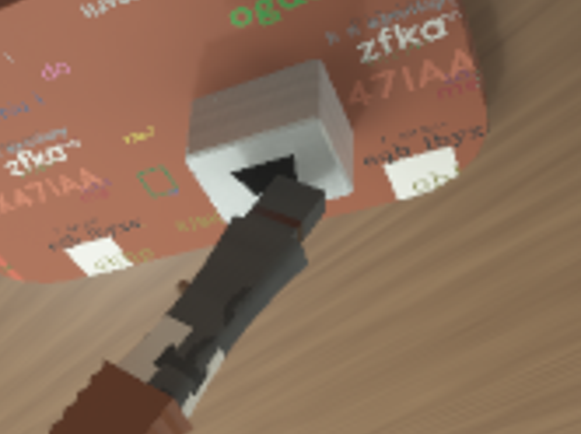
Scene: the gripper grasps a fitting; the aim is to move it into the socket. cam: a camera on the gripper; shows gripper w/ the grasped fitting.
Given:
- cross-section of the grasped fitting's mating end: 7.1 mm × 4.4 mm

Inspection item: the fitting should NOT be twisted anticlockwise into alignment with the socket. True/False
False

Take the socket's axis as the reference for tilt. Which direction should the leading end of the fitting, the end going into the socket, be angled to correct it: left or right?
left

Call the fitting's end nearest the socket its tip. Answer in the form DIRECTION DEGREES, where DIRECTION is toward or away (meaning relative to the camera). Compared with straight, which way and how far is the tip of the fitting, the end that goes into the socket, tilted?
toward 9

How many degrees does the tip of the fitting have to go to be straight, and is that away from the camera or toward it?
9°, away from the camera

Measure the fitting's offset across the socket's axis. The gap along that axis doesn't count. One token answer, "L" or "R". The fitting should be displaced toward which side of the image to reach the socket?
L
